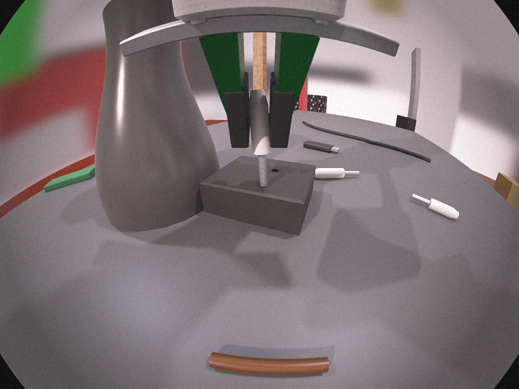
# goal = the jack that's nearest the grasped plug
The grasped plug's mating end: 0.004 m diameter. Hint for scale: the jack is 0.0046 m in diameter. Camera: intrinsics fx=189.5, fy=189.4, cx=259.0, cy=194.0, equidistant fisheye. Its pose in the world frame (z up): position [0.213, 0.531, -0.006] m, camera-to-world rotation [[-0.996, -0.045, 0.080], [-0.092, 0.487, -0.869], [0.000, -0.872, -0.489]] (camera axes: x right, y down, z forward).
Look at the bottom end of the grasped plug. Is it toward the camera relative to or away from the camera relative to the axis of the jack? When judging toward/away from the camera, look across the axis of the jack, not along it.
toward
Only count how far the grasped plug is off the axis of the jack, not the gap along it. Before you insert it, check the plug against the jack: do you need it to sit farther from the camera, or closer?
Farther
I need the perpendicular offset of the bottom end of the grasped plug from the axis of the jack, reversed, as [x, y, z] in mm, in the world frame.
[0.4, -2.8, 0.0]
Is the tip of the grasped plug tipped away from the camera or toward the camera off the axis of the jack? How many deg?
0°
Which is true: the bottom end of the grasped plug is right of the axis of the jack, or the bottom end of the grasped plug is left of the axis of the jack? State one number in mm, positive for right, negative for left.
0.2
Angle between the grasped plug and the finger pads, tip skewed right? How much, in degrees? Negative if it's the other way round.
4
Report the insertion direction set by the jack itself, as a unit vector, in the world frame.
[0.00, 0.00, -1.00]
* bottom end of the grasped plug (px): [264, 185]
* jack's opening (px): [263, 183]
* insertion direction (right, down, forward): [0.00, 0.87, 0.49]
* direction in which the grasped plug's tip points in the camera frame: [0.07, 0.87, 0.49]
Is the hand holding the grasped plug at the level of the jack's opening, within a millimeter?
yes
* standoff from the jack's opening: 0.3 mm
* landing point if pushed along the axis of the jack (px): [264, 186]
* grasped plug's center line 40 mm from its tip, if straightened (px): [264, 105]
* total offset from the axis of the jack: 2.9 mm
